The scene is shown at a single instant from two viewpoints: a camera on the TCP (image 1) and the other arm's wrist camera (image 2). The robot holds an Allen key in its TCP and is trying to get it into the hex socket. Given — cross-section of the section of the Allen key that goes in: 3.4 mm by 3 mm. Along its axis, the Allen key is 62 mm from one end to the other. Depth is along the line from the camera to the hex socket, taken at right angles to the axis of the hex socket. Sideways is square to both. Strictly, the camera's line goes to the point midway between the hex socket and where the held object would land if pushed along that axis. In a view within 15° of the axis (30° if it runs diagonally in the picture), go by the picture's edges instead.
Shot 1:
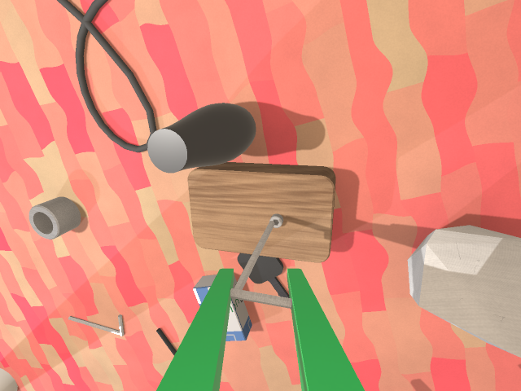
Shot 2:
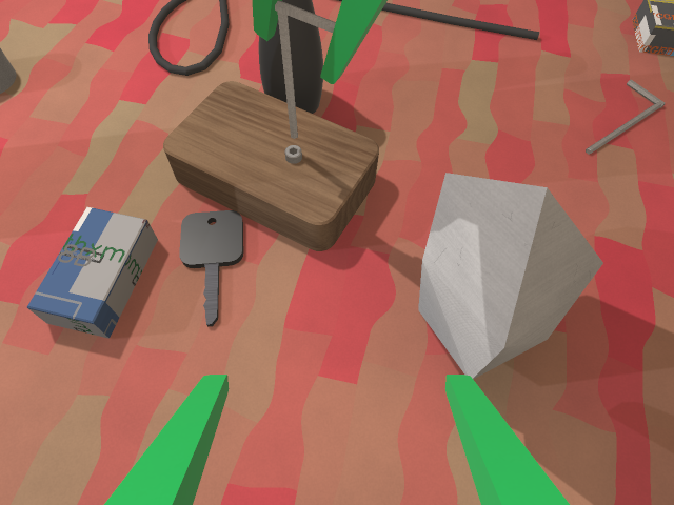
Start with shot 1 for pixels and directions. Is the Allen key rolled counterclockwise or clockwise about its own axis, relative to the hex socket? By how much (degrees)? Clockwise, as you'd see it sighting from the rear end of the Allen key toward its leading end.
Can't tell exactly from this view: somewhere between 35° clockwise and 3° counterclockwise. A closer look or another angle would help.
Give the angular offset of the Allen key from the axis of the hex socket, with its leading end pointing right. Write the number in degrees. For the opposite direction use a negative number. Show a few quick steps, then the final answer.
Leading end at (272, 223)
50 mm back along its center line: (244, 277)
If it were straight, that would be at (243, 274)
The difference has a component of 1.7 px right
At about 2.51 px/mm, that's 1.7 / 2.51 = 0.7 mm
Its rear end leans asin(0.7 / 50) = 1° that way, so its leading end points left
Answer: -1
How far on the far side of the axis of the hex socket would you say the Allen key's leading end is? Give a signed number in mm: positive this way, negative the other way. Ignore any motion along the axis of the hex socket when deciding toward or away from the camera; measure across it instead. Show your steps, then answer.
Shot 1: leading end at (272, 223), hex socket at (275, 222)
Shot 2: leading end at (294, 136), hex socket at (293, 150)
Let g be the gap along the axis, d the offset away from shot 1's camera, and s the offset to the right in shot 1
s ≈ -1.6 mm
In shot 1 it looks 1.2 mm out along the axis: 0.46 g + 0.89 d + 0.01 s = 1.2
In shot 2 it looks 6.2 mm out along the axis: 0.67 g - 0.36 d - 0.65 s = 6.2
Solving: g = 6.6 mm, d = -2.0 mm
Answer: -2.0
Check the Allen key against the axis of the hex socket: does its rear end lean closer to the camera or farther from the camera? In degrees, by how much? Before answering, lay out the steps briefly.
Leading end at (272, 223)
50 mm back along its center line: (244, 277)
If it were straight, that would be at (243, 274)
The difference has a component of 2.3 px farther from the camera
At about 2.01 px/mm, that's 2.3 / 2.01 = 1.1 mm
Its rear end leans asin(1.1 / 50) = 1° that way, so its leading end points closer to the camera
Answer: 1° farther
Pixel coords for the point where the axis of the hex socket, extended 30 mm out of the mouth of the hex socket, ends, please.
(262, 247)
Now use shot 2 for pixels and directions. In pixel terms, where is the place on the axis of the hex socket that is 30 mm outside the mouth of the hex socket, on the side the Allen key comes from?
(289, 97)
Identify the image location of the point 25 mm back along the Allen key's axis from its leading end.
(290, 91)
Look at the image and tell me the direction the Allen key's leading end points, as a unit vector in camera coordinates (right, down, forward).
[-0.01, 0.48, 0.88]
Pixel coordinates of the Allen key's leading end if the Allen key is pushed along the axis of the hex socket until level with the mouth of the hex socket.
(295, 146)
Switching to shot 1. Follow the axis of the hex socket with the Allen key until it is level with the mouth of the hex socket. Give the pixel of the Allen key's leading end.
(274, 218)
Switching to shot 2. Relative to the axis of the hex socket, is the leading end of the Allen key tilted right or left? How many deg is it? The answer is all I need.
1° right
